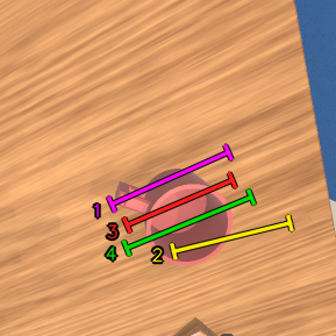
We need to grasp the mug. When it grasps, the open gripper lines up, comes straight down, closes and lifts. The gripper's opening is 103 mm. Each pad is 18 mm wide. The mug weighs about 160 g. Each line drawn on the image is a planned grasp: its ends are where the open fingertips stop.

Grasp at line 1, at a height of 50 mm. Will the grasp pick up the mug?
Yes
